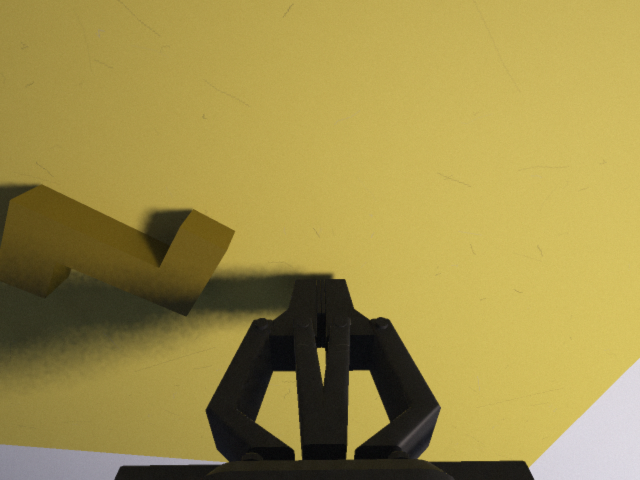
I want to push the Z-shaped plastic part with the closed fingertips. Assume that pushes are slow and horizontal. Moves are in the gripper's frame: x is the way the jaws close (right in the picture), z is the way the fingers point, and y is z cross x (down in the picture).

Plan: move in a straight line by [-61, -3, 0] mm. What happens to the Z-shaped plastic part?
It slides, and turns clockwise by about 10° (seen from above).
